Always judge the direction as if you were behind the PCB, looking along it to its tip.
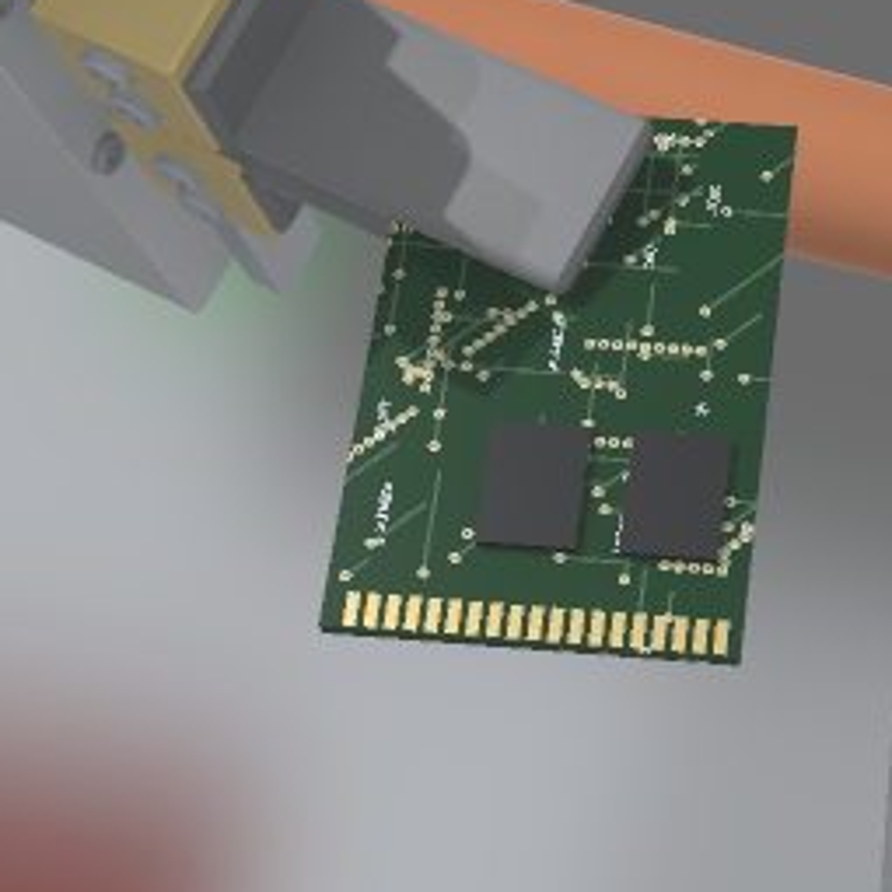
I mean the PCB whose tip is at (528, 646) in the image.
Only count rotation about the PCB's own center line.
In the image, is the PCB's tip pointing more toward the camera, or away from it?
toward
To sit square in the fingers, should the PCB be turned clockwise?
yes
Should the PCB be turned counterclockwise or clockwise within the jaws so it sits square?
clockwise
